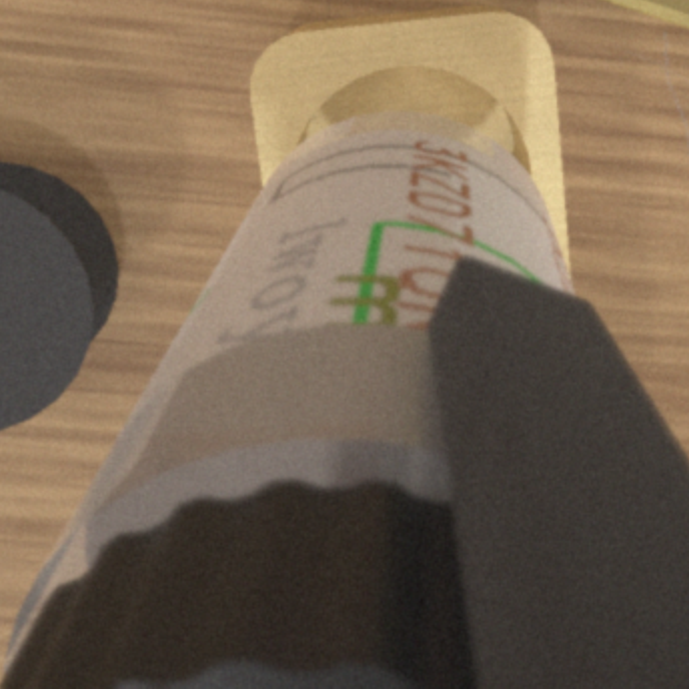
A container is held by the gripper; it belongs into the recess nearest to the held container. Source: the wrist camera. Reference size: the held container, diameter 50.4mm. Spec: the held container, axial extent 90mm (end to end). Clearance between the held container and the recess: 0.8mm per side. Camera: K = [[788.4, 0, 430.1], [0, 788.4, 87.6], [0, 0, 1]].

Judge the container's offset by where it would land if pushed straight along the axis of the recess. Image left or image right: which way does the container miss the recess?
Image left
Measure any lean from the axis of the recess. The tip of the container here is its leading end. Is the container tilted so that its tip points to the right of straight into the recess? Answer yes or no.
yes
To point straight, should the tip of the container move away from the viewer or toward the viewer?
away
